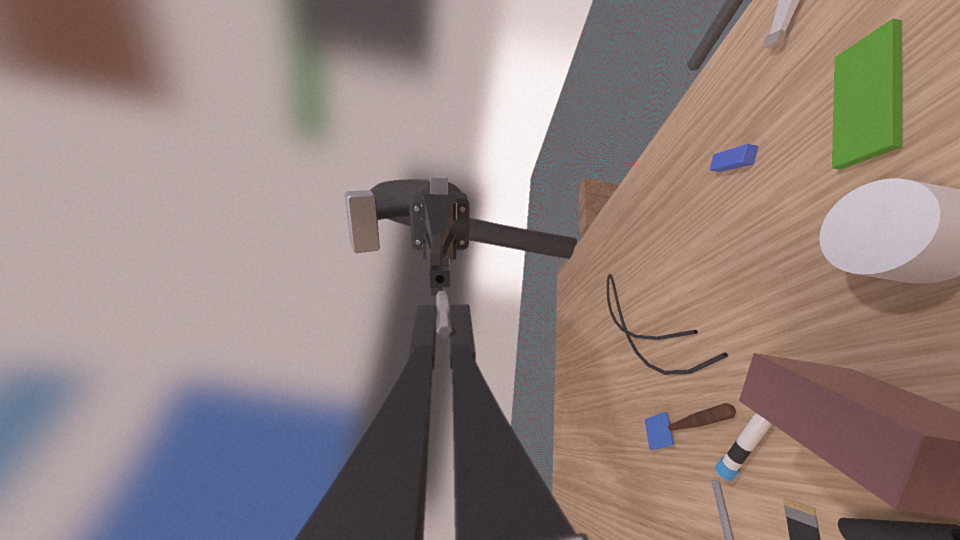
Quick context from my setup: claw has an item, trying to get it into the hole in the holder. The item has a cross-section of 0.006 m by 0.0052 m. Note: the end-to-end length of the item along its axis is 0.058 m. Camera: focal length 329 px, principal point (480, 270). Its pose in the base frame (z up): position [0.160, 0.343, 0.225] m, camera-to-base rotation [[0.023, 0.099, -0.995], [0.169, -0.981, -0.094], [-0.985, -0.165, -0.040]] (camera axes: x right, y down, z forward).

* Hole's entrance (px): (440, 279)
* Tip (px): (441, 295)
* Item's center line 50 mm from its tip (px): (443, 324)
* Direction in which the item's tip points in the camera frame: [-0.13, -0.17, 0.98]
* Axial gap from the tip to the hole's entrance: 22 mm
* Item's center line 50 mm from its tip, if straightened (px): (439, 347)
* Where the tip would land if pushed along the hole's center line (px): (442, 279)
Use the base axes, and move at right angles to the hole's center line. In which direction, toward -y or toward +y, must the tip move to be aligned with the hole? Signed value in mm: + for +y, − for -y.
0
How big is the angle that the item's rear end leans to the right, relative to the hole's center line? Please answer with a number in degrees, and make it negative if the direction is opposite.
1.3
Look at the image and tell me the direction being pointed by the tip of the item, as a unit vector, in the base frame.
[-0.99, 0.06, 0.12]
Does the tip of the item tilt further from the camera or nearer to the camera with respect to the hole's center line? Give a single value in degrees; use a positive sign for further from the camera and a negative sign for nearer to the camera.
11.9
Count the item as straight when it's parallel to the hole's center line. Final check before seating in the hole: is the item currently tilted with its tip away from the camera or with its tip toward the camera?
It is tilted with its tip 11.9° away from the camera.
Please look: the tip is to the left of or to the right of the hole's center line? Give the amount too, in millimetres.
Right, 2 mm
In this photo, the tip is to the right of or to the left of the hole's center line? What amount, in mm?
Right, 2 mm
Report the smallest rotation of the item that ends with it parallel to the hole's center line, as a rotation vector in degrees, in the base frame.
[-1, 0, -12]
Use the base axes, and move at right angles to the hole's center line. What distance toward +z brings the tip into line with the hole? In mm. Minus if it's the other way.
2
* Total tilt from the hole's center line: 12.0 deg
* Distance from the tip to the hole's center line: 2 mm
